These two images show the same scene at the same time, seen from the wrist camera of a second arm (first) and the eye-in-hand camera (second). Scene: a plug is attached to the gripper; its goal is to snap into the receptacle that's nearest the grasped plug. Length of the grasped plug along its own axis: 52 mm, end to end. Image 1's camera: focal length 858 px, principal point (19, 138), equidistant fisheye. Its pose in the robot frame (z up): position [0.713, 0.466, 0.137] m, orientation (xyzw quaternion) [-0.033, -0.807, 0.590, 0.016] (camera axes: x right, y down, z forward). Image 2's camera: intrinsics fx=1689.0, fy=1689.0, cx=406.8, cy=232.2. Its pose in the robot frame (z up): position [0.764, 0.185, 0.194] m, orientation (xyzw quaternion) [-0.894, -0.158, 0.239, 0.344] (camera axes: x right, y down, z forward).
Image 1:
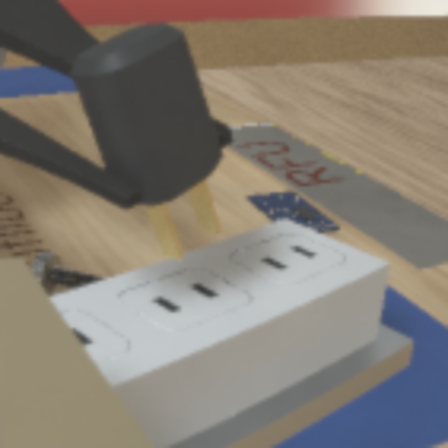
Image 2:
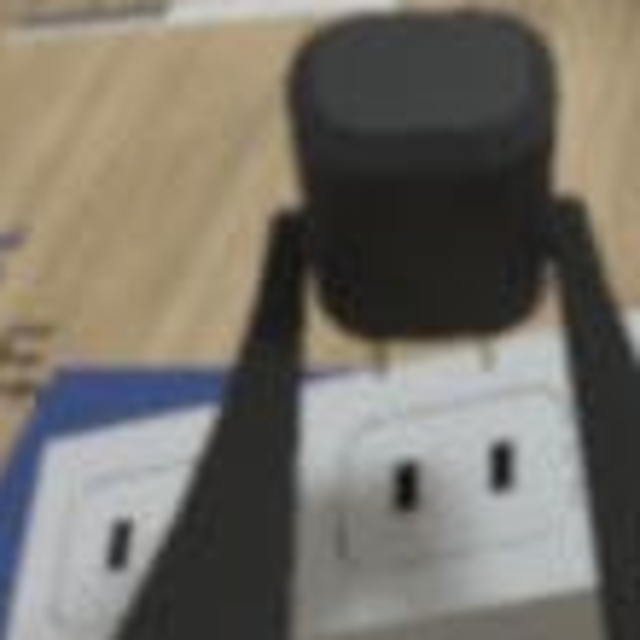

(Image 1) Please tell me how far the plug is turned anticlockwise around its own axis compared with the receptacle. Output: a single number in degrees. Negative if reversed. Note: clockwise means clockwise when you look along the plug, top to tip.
0
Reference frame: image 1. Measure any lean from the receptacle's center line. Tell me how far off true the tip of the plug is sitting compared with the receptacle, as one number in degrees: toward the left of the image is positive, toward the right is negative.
-20°
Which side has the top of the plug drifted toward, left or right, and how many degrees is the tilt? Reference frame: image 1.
Left, 20°
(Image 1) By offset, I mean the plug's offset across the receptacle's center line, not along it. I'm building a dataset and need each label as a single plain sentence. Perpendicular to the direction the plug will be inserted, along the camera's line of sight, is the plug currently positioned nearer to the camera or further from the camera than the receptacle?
It is positioned nearer to the camera.
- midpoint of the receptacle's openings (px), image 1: (185, 297)
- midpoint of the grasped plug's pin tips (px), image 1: (192, 244)
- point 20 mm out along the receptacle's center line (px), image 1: (190, 225)
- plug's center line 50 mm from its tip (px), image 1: (126, 50)
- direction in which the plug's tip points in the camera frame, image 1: [0.35, 0.90, 0.26]
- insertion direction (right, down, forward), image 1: [0.01, 0.95, 0.30]
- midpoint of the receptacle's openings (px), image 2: (453, 476)
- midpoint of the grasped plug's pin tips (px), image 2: (434, 353)
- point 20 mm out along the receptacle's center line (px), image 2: (401, 375)
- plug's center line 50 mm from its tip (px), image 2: (421, 84)
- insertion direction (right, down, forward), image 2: [0.32, 0.69, 0.65]
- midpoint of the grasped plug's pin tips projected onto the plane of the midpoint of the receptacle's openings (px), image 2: (477, 443)
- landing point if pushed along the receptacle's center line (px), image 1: (188, 308)
